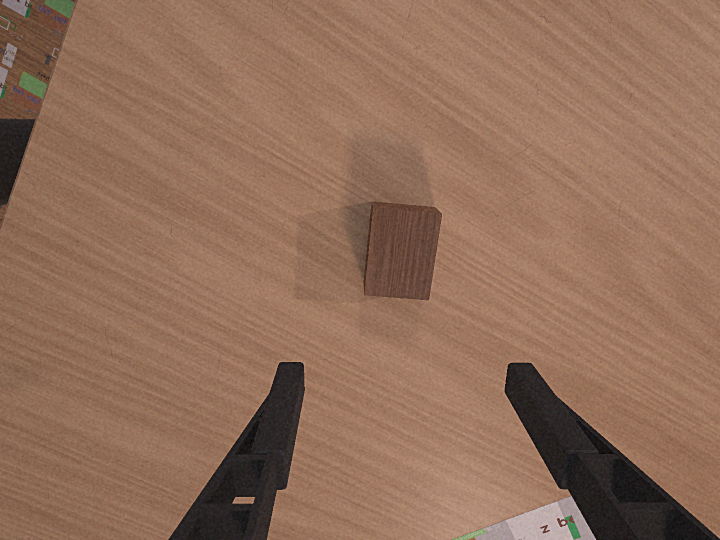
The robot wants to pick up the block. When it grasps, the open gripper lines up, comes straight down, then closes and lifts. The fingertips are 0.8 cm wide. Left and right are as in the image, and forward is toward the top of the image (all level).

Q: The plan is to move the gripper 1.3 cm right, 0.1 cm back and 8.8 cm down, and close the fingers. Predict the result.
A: It's held firmly, and lifts cleanly.

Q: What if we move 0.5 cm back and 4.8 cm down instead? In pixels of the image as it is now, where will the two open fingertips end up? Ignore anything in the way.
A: [317, 323] and [465, 323]

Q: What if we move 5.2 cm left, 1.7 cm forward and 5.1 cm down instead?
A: [188, 272] and [341, 273]

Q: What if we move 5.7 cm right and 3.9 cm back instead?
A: [479, 477] and [661, 477]

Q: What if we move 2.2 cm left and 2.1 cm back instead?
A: [237, 434] and [429, 434]
